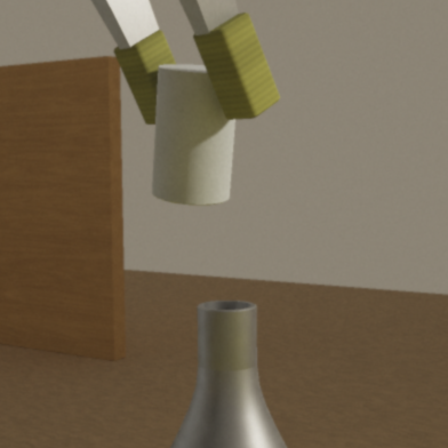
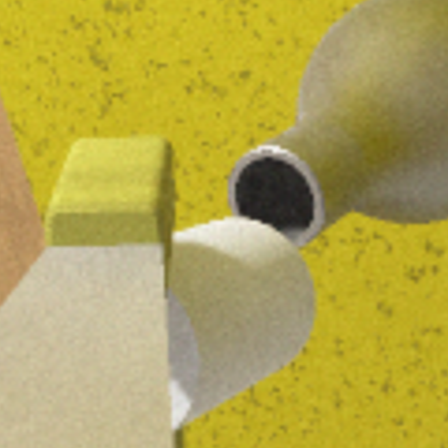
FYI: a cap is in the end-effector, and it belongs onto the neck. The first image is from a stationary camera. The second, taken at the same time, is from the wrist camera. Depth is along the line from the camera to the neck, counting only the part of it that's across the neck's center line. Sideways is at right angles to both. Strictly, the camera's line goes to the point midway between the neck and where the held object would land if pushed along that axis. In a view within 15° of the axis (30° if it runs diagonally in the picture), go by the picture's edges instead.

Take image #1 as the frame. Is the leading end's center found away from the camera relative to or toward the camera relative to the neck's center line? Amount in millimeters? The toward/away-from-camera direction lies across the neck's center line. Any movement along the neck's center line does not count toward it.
5 mm toward
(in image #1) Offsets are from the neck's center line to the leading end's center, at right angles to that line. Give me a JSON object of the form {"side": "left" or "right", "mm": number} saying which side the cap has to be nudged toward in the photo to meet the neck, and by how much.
{"side": "right", "mm": 8}
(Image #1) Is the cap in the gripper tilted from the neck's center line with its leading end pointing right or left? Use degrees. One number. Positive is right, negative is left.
-5
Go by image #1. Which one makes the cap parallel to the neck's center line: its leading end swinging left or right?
right
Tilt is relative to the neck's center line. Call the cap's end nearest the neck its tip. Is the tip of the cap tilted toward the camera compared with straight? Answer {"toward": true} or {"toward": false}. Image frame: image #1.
{"toward": false}
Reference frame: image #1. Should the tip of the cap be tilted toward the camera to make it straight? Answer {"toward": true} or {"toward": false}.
{"toward": true}
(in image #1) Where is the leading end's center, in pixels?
(190, 195)
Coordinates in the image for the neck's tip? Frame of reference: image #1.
(226, 305)
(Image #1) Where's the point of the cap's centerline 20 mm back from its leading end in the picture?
(195, 112)
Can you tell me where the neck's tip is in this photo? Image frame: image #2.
(274, 200)
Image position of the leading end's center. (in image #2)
(241, 297)
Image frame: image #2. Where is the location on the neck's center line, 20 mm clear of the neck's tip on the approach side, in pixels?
(199, 249)
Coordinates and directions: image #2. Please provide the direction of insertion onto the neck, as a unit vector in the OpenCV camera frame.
[0.48, -0.33, 0.81]
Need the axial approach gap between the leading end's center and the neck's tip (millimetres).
27
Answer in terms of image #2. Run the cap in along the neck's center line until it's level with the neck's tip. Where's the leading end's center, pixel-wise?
(340, 223)
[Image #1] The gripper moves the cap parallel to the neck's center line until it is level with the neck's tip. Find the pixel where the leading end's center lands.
(192, 309)
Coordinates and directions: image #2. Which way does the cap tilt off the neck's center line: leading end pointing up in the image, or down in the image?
down
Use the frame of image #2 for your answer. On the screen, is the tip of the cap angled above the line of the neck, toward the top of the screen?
No
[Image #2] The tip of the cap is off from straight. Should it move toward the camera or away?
toward
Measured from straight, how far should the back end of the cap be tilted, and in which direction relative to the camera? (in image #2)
10°, away from the camera
